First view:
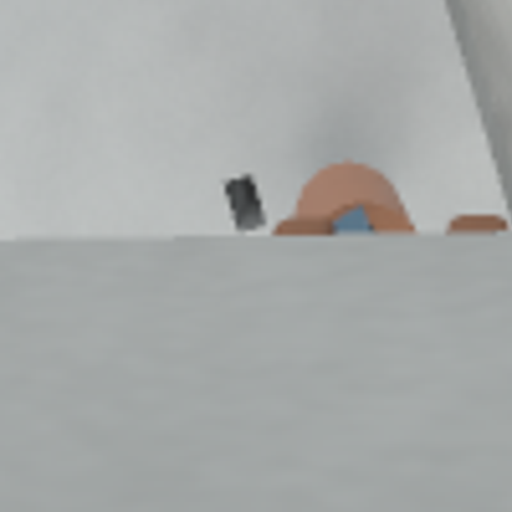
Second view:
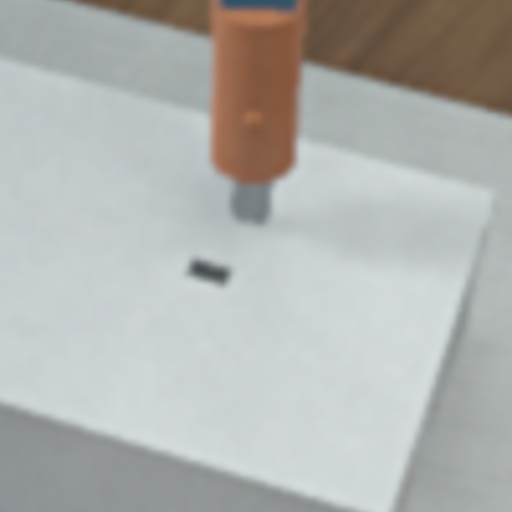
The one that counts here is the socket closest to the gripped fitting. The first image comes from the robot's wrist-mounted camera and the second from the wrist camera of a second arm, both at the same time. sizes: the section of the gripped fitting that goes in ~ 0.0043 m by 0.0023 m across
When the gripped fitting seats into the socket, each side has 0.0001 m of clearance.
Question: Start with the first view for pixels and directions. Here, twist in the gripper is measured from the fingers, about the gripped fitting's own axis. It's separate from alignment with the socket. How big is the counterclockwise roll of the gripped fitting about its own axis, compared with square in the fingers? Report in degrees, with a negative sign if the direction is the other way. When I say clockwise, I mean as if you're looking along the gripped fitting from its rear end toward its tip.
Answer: 30
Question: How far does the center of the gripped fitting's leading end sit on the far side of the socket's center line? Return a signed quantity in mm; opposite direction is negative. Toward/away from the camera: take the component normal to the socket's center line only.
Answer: -2.7
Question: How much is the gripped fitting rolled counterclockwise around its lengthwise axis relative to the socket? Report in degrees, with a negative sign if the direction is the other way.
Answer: 13
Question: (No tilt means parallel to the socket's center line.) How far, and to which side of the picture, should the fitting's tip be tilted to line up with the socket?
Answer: 4° to the right
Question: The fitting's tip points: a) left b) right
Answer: a
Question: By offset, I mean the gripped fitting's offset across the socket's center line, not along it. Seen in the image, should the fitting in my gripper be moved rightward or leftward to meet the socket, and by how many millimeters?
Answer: Leftward, 8.0 mm
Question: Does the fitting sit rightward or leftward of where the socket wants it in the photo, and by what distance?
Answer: Rightward, 8.0 mm
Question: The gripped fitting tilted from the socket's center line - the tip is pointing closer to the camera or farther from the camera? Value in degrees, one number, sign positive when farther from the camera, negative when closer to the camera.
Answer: 9
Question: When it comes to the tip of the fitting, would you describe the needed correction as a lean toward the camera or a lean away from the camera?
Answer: Toward
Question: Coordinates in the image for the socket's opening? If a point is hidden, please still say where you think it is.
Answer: [245, 204]
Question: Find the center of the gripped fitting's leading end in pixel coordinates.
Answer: [344, 202]
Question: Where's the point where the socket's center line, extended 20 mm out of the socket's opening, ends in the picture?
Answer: [217, 278]
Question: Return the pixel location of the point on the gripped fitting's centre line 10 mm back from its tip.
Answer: [350, 221]
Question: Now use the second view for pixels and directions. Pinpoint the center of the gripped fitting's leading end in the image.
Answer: [251, 219]
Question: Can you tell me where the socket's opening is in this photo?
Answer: [209, 272]
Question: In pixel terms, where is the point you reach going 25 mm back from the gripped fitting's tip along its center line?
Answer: [257, 35]
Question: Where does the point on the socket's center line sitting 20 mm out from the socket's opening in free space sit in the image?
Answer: [219, 149]
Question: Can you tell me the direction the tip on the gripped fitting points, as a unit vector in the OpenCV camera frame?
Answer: [0.05, 0.77, 0.64]
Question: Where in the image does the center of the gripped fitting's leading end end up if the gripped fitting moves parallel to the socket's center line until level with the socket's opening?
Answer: [251, 221]
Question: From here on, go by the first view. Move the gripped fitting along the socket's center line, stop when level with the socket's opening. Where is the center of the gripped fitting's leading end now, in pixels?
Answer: [344, 201]
